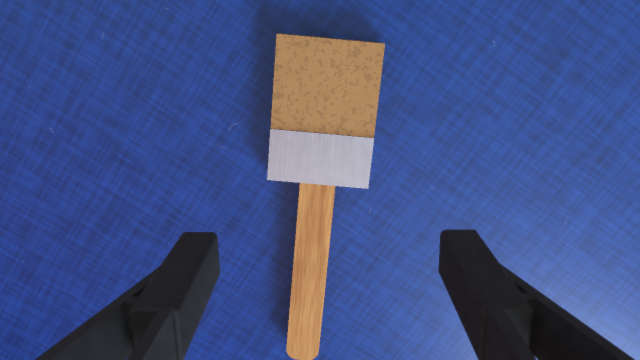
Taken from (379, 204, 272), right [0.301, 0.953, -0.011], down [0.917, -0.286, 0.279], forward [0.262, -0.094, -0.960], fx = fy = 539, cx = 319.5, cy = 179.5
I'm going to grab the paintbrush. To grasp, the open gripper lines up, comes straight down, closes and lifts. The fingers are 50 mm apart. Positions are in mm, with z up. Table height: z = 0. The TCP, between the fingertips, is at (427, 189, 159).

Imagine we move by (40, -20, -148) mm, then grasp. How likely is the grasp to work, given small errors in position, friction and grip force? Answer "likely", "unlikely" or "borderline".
borderline
